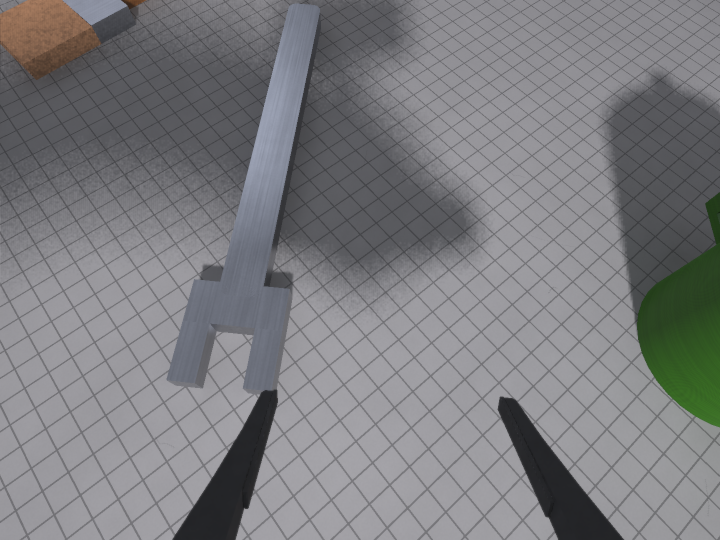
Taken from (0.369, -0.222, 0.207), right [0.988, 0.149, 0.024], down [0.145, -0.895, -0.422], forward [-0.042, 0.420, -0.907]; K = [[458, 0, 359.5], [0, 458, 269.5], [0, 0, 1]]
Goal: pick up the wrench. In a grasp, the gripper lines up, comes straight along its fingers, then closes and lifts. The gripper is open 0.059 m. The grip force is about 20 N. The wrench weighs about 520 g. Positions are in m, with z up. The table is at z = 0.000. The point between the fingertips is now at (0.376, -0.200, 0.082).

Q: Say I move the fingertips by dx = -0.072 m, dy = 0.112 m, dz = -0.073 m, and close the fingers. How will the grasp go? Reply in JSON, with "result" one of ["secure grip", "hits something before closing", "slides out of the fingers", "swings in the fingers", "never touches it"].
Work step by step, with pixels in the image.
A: Open fingertips: (209, 180) and (323, 184)
Their height above the table: 0.009 m
Way in: clear.
The fingers overlap it by 0.006 m from their tips.
Width at the pads: 0.020 m
Once gripped, the pads press on it about 5° from head-on.
Weight: about 520 g
Center of mass: (269, 178)
The pads can hold that.
Answer: {"result": "secure grip"}

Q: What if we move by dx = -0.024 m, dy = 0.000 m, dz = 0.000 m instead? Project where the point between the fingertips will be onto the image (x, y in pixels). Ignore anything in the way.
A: (299, 385)

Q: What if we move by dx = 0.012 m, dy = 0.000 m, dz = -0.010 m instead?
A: (426, 411)

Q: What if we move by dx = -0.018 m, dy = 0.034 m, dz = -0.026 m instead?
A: (342, 305)
